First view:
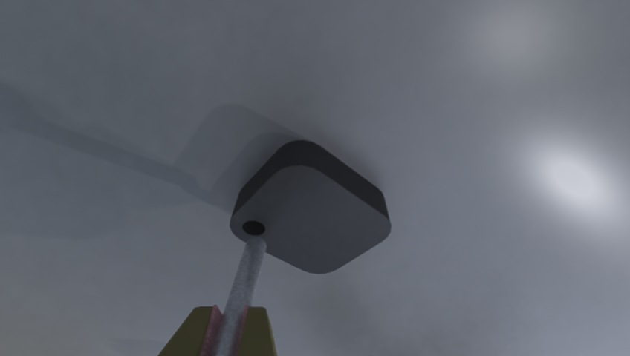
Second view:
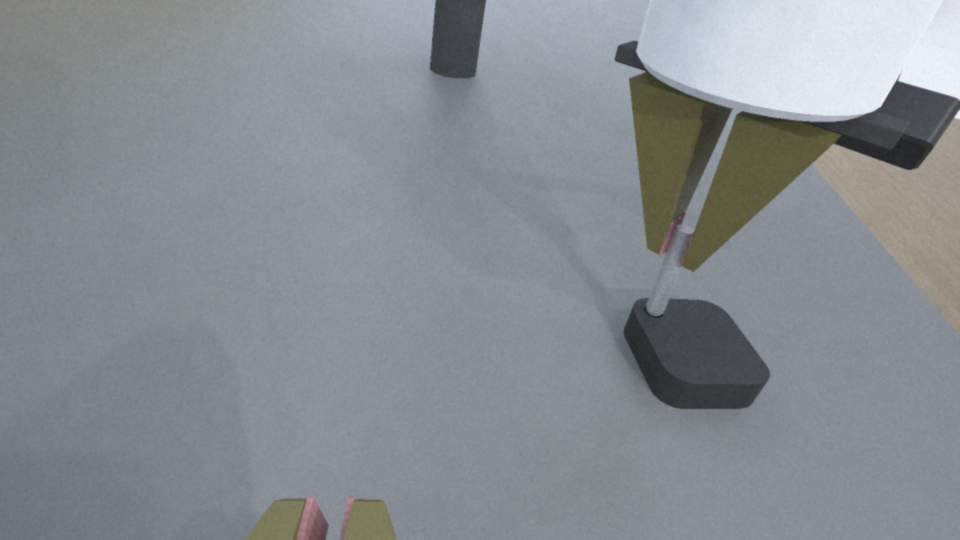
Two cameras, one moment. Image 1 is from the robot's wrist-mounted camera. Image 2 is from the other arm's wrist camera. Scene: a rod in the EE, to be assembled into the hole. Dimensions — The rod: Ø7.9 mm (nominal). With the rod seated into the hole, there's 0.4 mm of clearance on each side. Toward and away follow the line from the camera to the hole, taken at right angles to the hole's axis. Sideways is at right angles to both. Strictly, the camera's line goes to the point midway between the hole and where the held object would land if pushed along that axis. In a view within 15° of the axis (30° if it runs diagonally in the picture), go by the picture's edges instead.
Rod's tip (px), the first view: x=257, y=239
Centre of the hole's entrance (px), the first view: x=253, y=228
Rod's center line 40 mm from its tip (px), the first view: x=226, y=350
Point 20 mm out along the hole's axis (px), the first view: x=242, y=275
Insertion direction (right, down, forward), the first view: [0.02, -0.64, 0.77]
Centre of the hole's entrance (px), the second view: x=653, y=311
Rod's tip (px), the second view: x=652, y=314
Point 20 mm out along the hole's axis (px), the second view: x=669, y=276
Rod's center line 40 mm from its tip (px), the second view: x=683, y=235
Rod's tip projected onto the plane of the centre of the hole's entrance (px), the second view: x=651, y=317
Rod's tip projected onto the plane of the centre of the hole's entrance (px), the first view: x=258, y=235
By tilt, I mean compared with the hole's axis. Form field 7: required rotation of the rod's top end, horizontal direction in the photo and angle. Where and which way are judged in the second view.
Right, 2°
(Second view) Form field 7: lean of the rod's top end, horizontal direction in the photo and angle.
Left, 2°
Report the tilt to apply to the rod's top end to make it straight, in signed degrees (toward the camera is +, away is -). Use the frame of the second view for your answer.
+3°
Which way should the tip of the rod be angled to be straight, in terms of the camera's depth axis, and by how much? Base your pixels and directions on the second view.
Away from the camera, 3°
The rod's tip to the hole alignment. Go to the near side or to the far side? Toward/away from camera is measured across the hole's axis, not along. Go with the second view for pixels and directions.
Far side
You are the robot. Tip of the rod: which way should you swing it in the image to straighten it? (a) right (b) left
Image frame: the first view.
b
